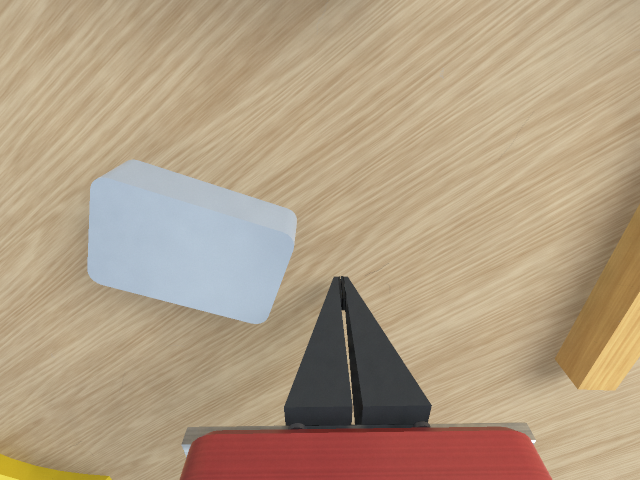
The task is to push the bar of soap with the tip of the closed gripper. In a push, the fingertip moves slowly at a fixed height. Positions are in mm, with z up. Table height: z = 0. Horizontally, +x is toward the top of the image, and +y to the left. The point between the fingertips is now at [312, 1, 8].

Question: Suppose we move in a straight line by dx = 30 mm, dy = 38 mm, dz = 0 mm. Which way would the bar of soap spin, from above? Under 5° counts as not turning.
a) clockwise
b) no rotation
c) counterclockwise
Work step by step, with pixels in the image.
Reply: The push goes from [340, 281] to [260, 230].
In the image, it goes mostly left.
The center of mass is at [197, 245]. Projected to the push's height, it's at [200, 240].
The push's line passes above the center of mass.
Pushing left, above the center of mass, turns it counterclockwise.
Answer: c

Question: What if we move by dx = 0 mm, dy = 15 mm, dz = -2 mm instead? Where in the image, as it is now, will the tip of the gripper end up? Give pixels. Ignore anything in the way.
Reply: [310, 279]
